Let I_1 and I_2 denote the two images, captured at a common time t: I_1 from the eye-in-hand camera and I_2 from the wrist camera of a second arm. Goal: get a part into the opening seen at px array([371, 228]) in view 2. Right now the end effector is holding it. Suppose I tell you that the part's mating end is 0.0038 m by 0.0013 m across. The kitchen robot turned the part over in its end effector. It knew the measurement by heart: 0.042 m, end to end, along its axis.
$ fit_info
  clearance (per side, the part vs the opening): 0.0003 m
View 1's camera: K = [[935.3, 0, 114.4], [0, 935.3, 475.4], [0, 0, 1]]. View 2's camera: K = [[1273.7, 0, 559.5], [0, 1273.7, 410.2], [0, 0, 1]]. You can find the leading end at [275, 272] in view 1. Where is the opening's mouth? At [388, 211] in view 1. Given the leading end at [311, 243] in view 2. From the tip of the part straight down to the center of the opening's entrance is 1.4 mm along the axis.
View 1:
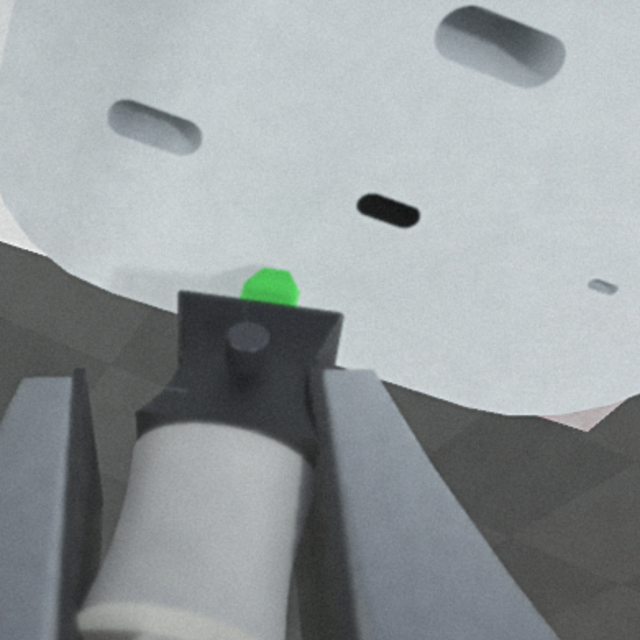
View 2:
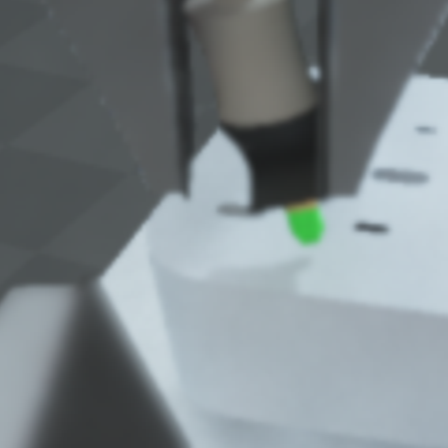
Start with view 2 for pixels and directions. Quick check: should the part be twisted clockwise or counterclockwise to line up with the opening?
clockwise

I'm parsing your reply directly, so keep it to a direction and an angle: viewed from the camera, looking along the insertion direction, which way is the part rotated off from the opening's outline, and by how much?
counterclockwise 21°

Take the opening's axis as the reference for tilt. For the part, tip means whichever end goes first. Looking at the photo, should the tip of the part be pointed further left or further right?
It should be pointed further left.

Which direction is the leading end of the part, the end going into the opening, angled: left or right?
right

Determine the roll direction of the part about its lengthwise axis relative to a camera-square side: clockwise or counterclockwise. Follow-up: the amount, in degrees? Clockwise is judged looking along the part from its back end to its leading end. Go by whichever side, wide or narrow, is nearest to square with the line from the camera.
Hard to tell from this view: somewhere between 15° clockwise and 32° counterclockwise. I'd look again from closer, or from another side.

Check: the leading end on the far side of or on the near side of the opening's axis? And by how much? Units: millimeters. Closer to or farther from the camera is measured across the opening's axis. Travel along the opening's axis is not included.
4.0 mm to the near side

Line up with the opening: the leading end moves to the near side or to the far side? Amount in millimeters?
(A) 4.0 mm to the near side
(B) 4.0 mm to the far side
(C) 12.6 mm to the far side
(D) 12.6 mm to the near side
B
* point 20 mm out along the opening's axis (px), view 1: [404, 461]
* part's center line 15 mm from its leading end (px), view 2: [275, 122]
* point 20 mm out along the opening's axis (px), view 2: [356, 65]
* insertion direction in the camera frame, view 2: [-0.02, 0.74, 0.67]
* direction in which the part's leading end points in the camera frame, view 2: [0.12, 0.73, 0.67]
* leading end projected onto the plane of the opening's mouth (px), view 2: [313, 253]
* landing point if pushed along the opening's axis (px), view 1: [276, 258]

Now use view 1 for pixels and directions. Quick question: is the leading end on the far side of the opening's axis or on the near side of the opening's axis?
far side

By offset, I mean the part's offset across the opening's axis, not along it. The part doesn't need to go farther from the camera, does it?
No, it doesn't.
